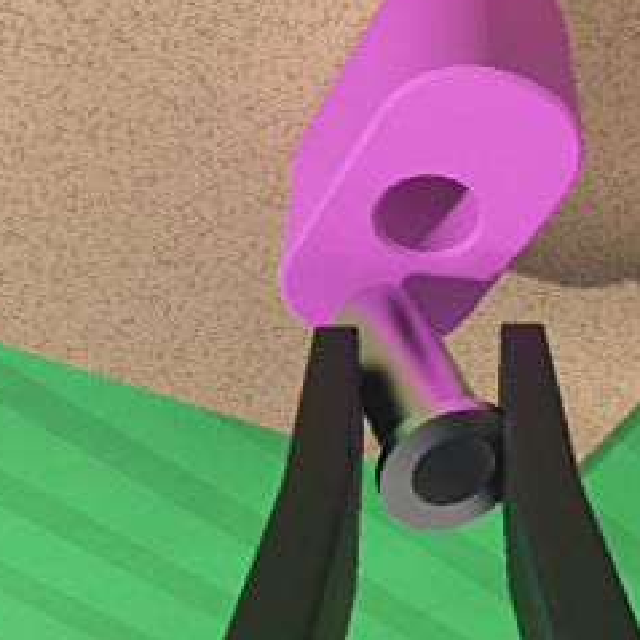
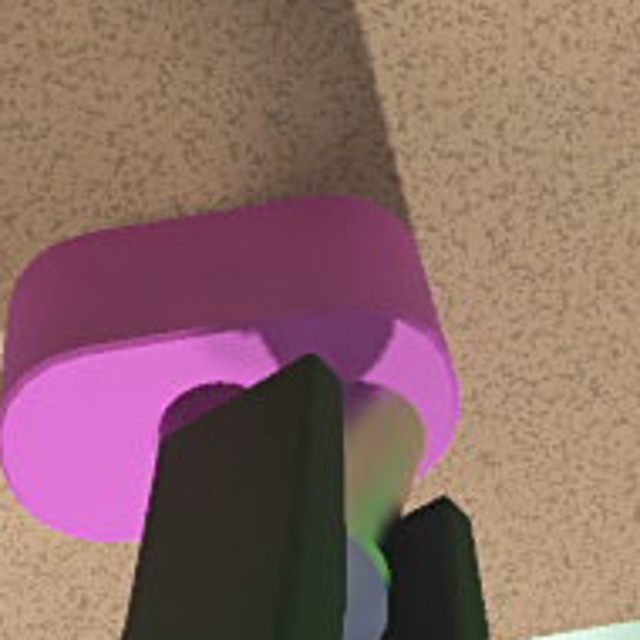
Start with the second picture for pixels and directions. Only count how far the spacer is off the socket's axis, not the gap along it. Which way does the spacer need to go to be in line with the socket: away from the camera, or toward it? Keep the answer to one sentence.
It needs to go away from the camera.

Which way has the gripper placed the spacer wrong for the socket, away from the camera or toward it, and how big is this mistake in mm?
Toward the camera, 1.0 mm.

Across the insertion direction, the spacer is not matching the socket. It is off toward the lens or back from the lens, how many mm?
Toward the lens, 1.0 mm.

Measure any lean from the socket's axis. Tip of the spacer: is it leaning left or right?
Right.

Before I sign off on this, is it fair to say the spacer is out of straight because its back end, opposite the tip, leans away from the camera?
No

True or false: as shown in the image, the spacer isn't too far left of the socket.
True

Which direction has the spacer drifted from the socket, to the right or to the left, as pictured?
It has drifted to the right.
